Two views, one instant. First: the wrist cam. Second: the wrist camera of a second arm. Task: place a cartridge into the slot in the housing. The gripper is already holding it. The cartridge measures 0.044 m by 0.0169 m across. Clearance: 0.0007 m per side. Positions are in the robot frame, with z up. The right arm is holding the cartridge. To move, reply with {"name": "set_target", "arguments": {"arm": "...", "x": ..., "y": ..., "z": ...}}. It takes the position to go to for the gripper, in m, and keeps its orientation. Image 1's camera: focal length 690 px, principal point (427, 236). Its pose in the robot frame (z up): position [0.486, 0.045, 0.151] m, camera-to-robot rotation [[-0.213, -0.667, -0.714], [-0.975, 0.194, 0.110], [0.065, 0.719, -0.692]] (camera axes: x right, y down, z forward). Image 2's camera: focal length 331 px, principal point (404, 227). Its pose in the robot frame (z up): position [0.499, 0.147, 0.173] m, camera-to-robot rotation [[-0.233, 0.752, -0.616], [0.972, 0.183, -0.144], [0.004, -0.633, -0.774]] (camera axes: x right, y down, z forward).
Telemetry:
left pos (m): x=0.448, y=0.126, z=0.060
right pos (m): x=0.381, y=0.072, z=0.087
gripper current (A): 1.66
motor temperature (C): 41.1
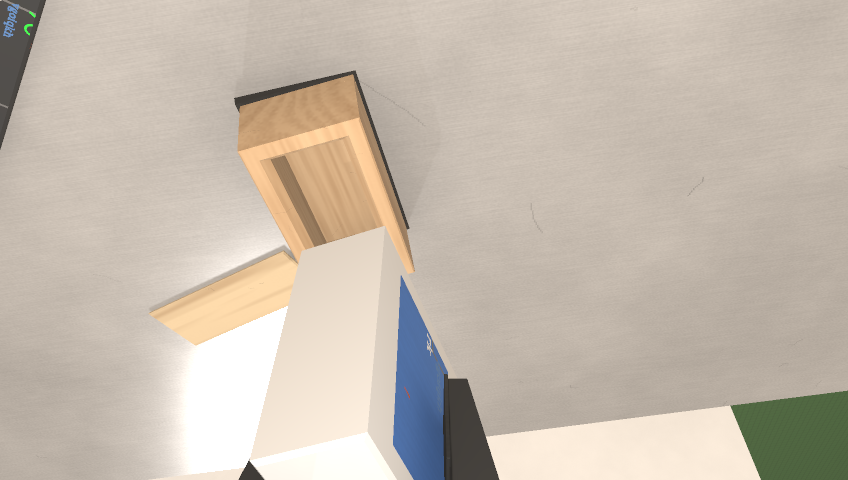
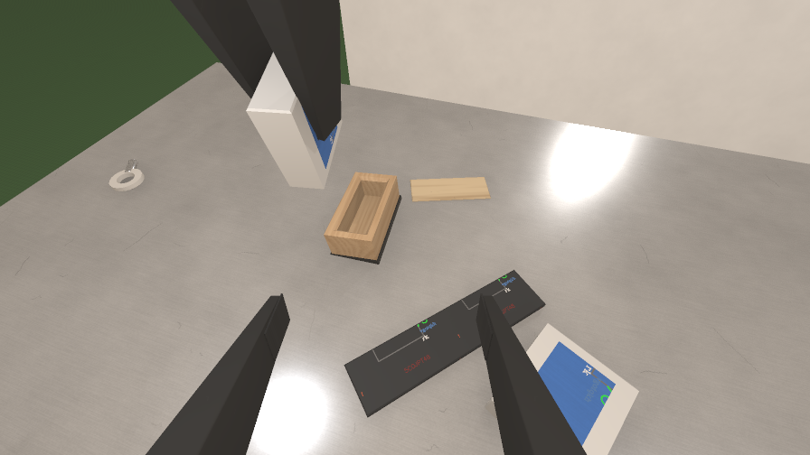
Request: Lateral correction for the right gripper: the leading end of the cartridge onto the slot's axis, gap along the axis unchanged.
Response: {"name": "set_target", "arguments": {"arm": "right", "x": 0.369, "y": 0.083, "z": 0.088}}
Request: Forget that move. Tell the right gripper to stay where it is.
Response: {"name": "set_target", "arguments": {"arm": "right", "x": 0.381, "y": 0.072, "z": 0.087}}
